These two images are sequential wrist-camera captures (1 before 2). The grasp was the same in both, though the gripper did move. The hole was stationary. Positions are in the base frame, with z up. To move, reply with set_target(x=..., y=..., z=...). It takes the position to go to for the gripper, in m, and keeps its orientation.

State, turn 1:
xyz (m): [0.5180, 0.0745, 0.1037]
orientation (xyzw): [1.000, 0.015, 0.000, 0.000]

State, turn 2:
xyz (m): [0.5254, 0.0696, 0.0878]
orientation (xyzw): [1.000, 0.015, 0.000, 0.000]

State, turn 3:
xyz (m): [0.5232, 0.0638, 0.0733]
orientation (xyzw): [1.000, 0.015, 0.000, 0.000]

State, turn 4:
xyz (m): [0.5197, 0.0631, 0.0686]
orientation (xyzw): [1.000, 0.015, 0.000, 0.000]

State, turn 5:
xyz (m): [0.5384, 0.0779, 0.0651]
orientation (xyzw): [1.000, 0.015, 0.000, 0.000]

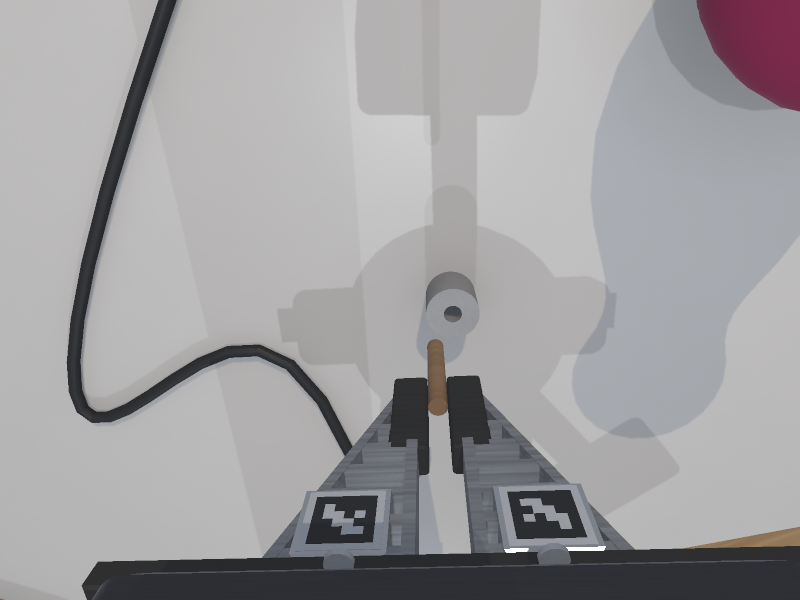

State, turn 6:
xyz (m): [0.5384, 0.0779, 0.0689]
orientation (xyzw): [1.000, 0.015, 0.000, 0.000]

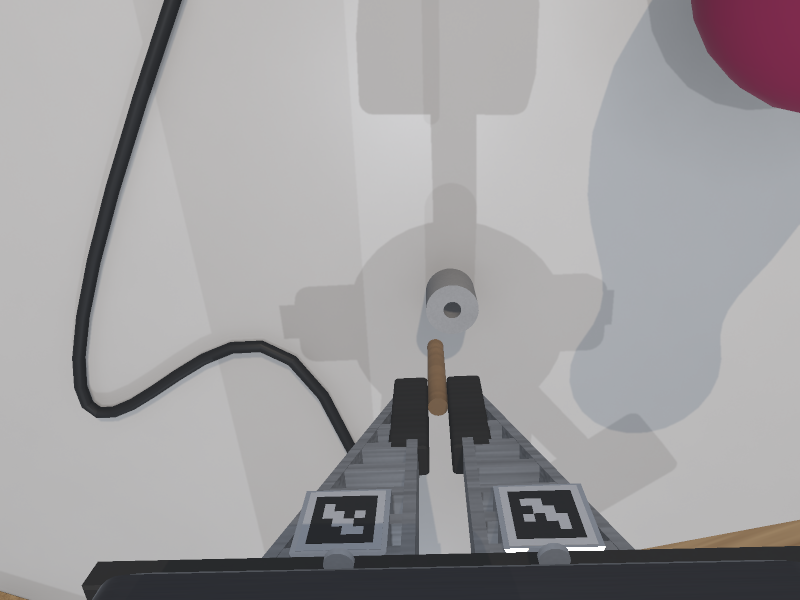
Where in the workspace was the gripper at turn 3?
[0.5232, 0.0638, 0.0733]
